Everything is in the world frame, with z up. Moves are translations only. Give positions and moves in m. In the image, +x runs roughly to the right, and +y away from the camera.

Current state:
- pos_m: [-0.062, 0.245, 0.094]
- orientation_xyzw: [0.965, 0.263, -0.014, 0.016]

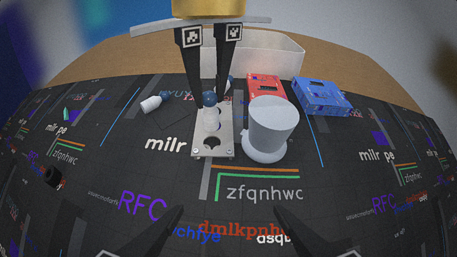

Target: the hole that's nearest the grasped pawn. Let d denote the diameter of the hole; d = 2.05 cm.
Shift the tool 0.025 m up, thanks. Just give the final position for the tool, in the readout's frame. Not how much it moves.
[-0.062, 0.245, 0.119]
